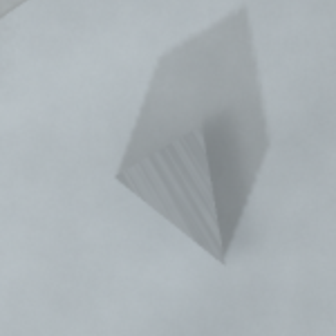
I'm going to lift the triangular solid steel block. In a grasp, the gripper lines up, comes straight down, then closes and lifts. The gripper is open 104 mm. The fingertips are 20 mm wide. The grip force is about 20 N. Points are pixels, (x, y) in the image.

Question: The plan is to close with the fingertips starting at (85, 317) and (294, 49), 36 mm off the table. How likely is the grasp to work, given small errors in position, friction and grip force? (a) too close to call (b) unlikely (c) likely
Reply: b
